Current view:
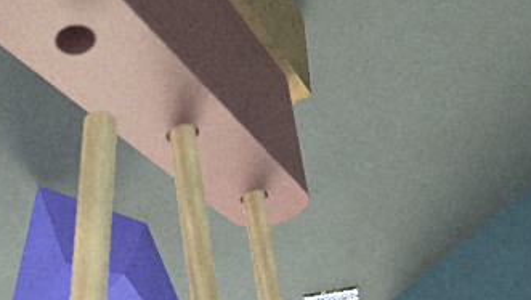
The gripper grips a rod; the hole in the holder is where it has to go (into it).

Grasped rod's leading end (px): (100, 120)
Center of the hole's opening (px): (75, 40)
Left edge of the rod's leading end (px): (84, 120)
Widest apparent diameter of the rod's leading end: 33 px
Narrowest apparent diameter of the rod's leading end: 22 px
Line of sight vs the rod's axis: 52 degrees
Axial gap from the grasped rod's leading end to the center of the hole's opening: 11.8 mm
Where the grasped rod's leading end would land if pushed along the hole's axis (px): (93, 48)
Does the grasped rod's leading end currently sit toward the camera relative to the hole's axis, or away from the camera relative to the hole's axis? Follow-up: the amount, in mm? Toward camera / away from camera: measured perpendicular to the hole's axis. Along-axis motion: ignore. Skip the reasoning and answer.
Away, 1.9 mm
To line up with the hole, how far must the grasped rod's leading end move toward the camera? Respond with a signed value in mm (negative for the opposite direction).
1.9
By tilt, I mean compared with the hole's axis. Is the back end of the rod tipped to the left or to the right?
left
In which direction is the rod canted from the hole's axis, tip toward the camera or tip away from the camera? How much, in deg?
Away, 3 degrees
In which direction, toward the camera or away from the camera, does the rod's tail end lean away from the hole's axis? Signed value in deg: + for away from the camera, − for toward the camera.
-3
